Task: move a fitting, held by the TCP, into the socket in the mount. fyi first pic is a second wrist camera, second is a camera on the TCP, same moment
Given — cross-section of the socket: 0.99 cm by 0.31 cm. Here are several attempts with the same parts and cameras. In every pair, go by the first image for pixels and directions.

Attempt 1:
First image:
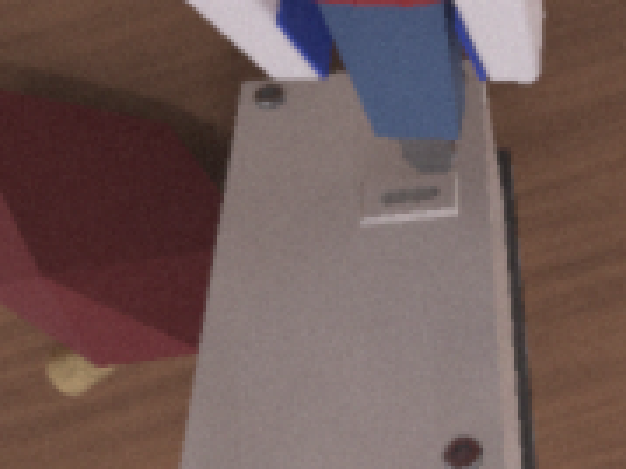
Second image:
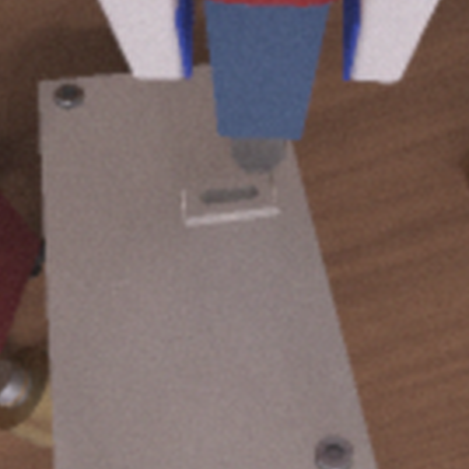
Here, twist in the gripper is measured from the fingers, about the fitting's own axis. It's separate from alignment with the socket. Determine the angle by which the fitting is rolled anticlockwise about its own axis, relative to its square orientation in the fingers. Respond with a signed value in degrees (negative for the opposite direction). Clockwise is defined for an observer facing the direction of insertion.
0
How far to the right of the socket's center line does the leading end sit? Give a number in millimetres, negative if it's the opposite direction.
4.7
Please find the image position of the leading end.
(433, 170)

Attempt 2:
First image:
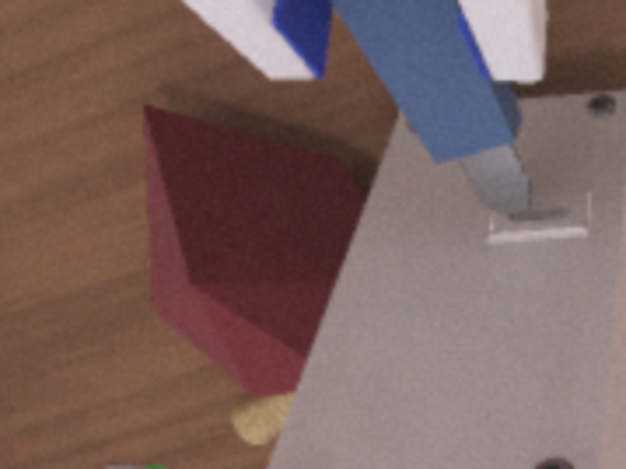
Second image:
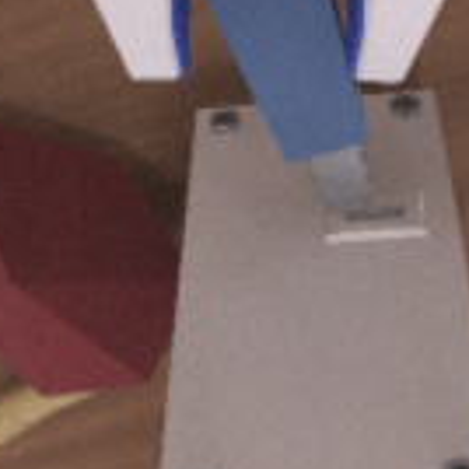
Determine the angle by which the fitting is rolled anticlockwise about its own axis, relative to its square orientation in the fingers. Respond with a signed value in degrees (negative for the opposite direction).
-2
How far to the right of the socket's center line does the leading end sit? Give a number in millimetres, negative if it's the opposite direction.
-3.5
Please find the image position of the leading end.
(515, 210)
